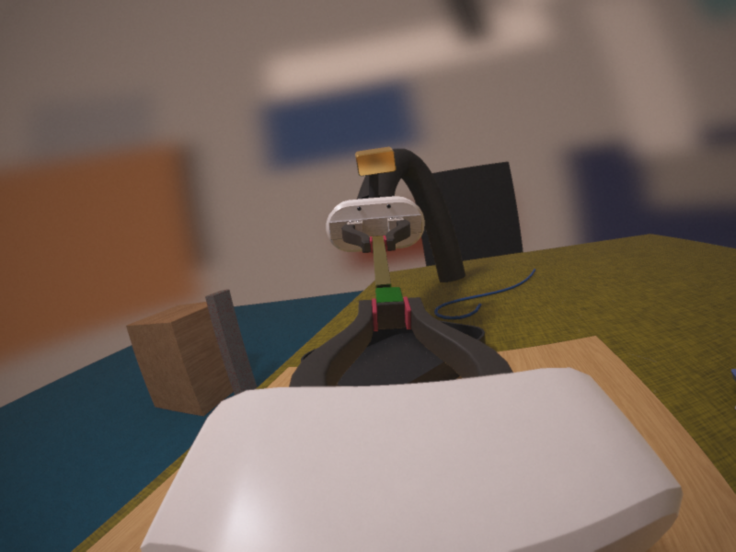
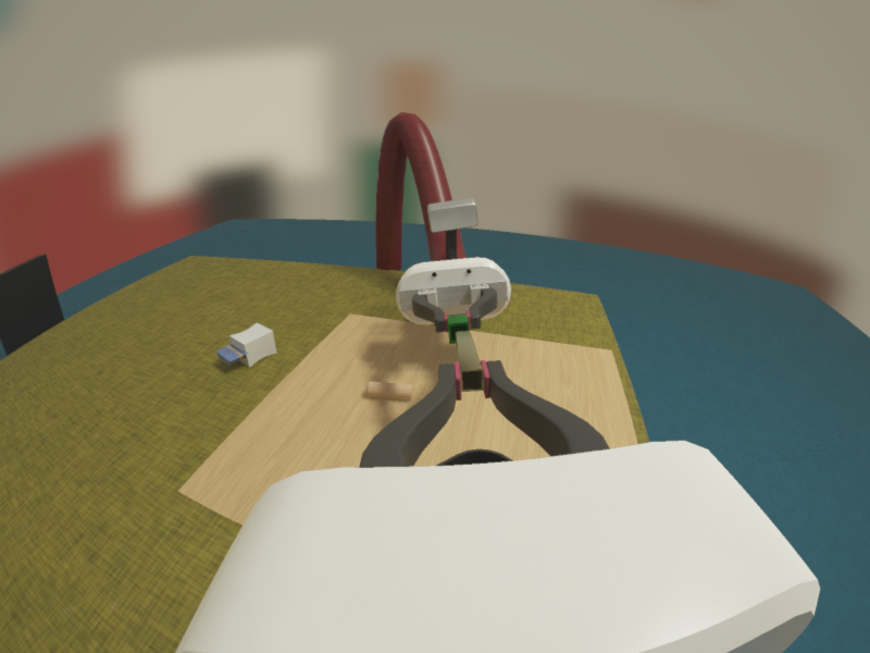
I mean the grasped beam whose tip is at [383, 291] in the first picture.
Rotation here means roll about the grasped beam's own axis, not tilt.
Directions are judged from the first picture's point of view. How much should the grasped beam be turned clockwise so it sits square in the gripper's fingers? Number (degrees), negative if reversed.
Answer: 0
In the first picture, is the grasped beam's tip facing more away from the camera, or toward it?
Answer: Toward
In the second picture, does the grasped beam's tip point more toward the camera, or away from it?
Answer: Away
